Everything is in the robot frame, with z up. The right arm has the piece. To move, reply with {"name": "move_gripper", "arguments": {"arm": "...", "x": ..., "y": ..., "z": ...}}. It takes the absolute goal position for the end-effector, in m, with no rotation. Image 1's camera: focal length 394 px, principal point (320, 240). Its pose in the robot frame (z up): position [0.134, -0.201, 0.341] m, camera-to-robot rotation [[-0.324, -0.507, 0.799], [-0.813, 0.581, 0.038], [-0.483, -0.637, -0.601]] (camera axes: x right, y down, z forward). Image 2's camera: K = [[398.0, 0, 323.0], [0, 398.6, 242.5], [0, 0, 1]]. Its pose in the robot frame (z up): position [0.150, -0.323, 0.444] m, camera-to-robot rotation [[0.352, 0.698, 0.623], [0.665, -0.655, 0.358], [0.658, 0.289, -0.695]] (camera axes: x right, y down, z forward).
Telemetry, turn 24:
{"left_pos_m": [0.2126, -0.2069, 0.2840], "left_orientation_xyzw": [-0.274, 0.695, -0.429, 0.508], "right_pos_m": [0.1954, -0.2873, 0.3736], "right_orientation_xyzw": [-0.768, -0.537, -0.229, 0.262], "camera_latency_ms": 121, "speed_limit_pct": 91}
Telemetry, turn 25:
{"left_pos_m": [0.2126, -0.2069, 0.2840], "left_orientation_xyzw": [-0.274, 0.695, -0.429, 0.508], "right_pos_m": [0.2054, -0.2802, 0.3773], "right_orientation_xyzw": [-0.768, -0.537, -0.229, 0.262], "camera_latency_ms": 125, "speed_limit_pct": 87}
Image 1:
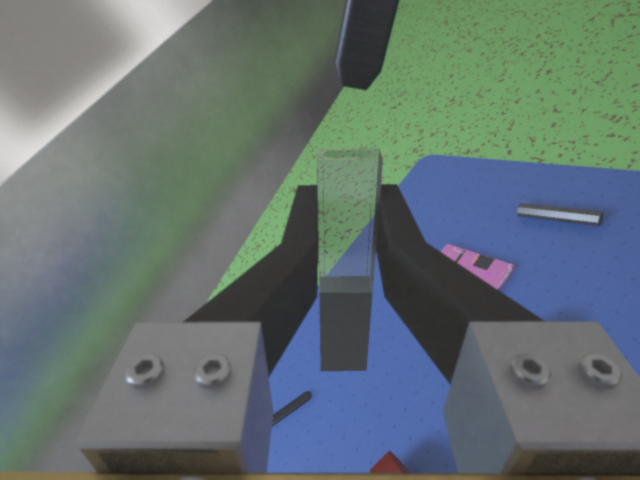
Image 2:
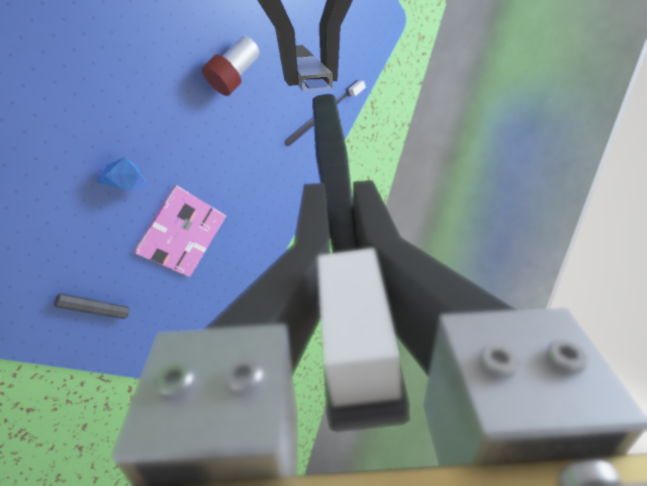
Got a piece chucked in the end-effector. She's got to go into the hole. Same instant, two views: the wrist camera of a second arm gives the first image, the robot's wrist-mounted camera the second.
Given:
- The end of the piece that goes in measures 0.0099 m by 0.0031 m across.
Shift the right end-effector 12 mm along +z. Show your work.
Now at [0.2054, -0.2802, 0.3773]
Move by [0.0000, 0.0000, 0.0120]
x: 0.2054 + 0.0000 = 0.2054
y: -0.2802 + 0.0000 = -0.2802
z: 0.3773 + 0.0120 = 0.3893
So: {"name": "move_gripper", "arguments": {"arm": "right", "x": 0.2054, "y": -0.2802, "z": 0.3893}}

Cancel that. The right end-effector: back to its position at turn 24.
{"name": "move_gripper", "arguments": {"arm": "right", "x": 0.1954, "y": -0.2873, "z": 0.3736}}
